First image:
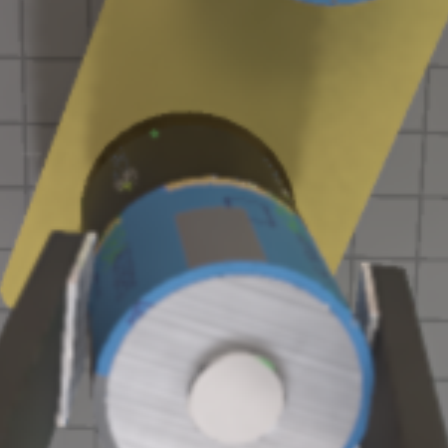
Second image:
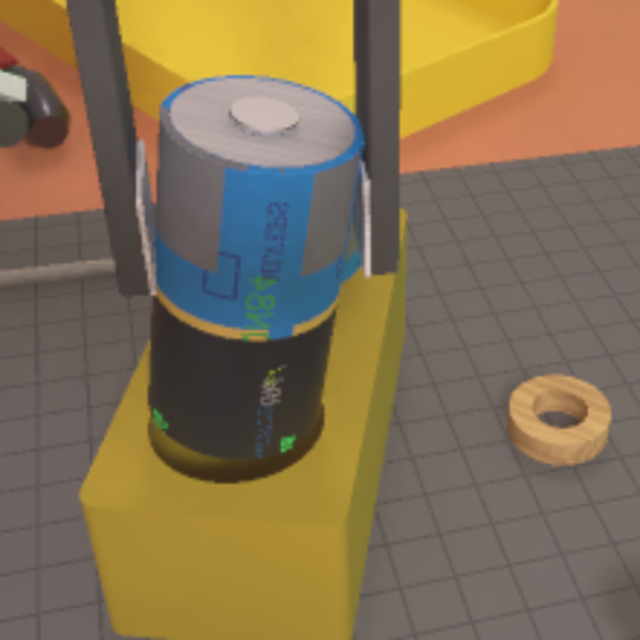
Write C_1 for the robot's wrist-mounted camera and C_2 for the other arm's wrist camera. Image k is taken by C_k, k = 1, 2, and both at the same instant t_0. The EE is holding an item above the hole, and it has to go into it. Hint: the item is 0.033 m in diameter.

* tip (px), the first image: (186, 227)
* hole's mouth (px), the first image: (188, 217)
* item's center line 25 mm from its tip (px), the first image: (203, 284)
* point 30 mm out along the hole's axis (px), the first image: (174, 281)
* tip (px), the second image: (235, 400)
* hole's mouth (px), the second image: (237, 419)
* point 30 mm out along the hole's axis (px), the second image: (223, 298)
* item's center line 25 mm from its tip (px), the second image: (245, 297)
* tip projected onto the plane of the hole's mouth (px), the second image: (237, 419)
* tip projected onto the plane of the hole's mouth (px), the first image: (188, 217)

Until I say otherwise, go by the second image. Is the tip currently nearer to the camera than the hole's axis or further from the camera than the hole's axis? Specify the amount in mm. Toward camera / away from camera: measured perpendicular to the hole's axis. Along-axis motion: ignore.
0 mm

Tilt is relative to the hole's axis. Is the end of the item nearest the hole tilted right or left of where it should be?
left

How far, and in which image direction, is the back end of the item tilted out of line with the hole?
9° to the right

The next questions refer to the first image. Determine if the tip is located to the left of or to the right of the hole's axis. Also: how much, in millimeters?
0 mm

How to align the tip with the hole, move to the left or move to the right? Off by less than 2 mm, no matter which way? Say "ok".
ok
